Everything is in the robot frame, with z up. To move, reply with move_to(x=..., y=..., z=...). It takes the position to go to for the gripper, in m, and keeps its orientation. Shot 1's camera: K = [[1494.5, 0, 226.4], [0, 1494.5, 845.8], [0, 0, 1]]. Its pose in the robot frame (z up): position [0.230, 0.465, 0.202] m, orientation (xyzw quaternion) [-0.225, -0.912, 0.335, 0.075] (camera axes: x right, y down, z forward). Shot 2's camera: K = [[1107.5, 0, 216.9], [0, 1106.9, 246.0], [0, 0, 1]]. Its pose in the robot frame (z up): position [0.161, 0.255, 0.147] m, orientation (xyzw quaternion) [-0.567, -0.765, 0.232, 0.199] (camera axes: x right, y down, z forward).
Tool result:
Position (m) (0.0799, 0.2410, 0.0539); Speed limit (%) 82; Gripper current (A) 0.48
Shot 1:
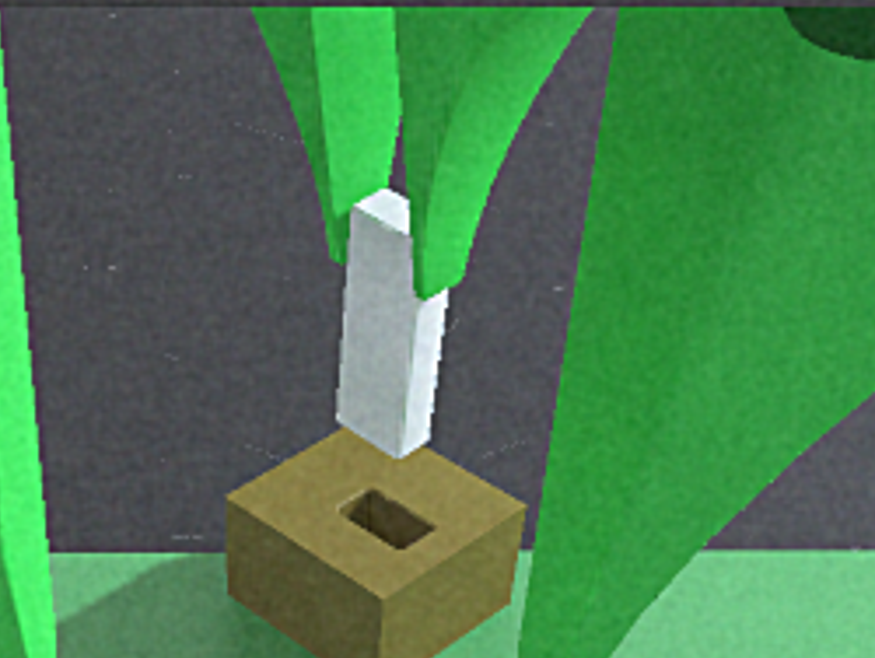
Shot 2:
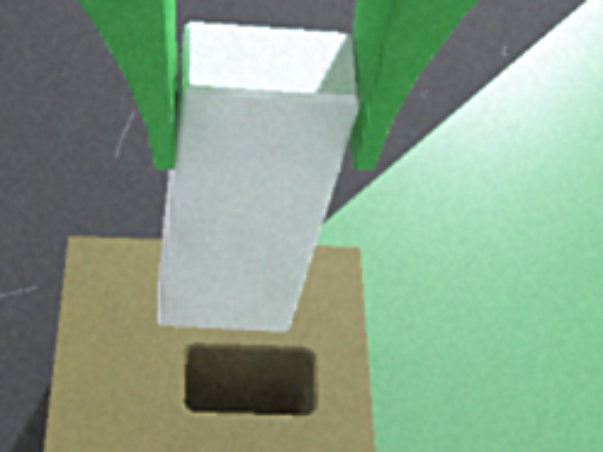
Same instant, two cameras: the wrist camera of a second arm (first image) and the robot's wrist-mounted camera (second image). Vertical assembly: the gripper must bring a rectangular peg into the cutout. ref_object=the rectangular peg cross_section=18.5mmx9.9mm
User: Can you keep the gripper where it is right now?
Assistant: move_to(x=0.0799, y=0.2410, z=0.0539)
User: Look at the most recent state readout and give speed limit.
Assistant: 82%
